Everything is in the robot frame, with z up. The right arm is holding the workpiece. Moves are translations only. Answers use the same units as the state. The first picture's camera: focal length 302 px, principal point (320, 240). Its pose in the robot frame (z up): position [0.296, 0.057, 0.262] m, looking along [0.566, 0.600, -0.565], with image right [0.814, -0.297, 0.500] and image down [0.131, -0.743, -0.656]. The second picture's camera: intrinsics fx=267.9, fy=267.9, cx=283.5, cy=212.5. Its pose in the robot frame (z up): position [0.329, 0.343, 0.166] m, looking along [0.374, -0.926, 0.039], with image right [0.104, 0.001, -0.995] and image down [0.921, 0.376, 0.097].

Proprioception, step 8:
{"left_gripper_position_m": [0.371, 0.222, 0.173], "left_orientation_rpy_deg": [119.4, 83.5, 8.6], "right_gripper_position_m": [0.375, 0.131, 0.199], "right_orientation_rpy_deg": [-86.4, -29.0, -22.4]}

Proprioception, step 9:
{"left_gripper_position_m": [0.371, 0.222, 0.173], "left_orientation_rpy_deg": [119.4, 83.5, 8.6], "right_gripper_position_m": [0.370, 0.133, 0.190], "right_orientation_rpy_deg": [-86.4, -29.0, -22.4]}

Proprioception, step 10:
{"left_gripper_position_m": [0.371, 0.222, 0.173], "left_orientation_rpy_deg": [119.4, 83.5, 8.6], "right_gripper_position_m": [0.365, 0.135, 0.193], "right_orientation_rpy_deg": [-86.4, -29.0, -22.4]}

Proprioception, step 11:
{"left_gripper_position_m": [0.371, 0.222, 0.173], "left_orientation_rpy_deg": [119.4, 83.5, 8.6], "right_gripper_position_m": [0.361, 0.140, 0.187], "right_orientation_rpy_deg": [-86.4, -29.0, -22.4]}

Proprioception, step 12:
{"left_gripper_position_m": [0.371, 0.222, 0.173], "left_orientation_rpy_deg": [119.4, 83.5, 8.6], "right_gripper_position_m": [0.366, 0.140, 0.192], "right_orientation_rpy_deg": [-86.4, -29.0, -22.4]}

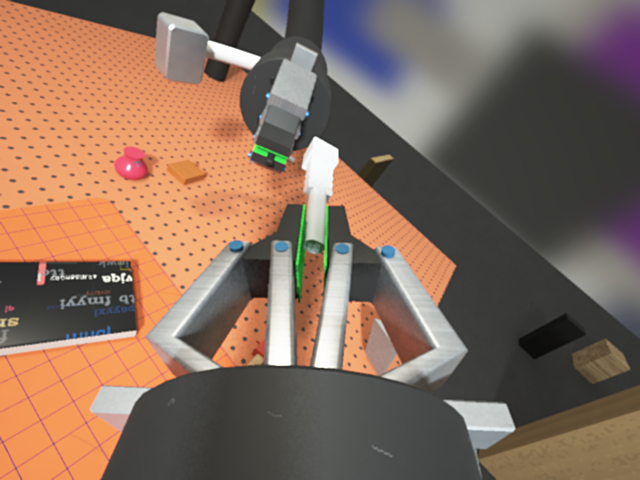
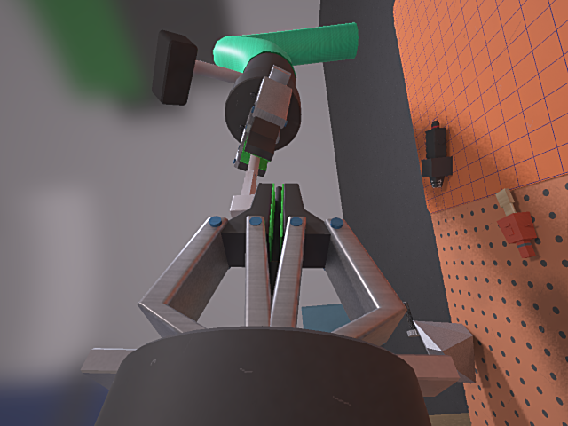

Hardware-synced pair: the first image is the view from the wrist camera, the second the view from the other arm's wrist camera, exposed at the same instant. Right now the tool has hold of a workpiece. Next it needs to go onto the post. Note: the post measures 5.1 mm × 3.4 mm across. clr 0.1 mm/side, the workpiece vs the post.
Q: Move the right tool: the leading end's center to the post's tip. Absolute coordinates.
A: [0.346, 0.152, 0.169]
